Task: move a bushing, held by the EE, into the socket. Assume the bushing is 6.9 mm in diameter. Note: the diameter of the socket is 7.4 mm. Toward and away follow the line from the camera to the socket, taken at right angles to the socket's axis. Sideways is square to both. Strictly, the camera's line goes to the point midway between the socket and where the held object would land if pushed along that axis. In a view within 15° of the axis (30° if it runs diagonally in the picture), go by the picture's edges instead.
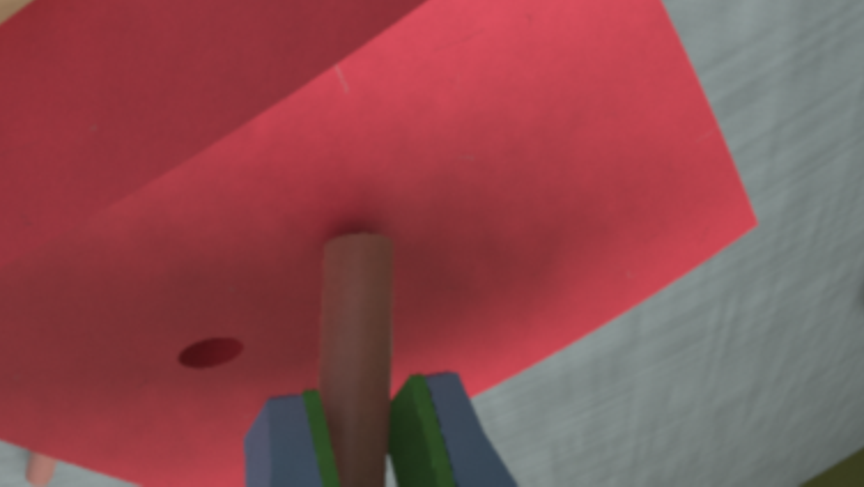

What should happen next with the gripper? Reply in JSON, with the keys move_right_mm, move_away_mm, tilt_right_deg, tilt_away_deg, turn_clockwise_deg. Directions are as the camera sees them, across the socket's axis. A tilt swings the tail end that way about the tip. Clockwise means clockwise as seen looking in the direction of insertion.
{"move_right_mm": -17.3, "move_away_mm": 16.6, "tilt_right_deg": 16, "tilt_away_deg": -11, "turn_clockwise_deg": 0}
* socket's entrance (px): (210, 353)
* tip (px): (358, 246)
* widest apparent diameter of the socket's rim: 67 px
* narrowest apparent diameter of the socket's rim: 28 px
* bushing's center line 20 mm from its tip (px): (350, 451)
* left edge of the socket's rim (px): (178, 361)
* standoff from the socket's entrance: 1.3 mm
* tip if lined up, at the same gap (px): (212, 363)
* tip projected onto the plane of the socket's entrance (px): (355, 235)
